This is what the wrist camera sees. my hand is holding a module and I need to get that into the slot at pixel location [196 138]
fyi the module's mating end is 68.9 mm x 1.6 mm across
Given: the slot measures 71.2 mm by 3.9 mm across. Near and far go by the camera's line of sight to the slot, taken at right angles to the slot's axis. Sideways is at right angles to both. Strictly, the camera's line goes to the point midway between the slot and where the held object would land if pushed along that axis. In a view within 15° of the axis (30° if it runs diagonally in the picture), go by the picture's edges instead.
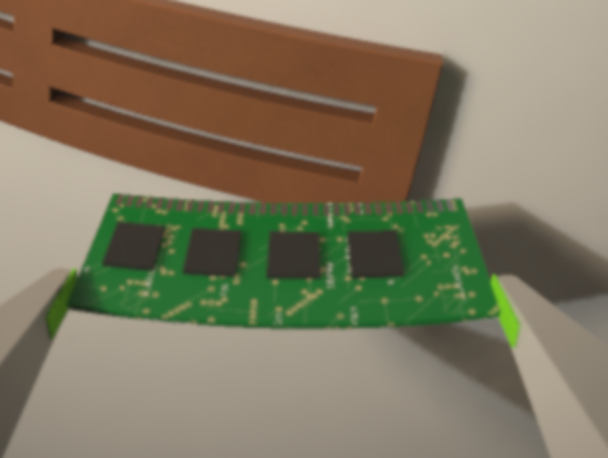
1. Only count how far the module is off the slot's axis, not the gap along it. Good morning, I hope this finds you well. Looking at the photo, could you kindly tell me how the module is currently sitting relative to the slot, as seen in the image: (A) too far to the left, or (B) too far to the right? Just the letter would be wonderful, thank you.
B
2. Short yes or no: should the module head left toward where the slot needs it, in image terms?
Yes
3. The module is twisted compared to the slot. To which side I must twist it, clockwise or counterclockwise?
Clockwise
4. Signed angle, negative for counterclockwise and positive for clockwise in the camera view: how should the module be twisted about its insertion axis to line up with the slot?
8°
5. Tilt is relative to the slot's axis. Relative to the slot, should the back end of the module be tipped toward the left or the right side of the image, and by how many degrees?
Toward the left side, 10 degrees
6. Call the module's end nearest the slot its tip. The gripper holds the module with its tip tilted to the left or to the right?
The tip is tilted to the left.
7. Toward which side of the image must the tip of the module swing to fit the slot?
Right
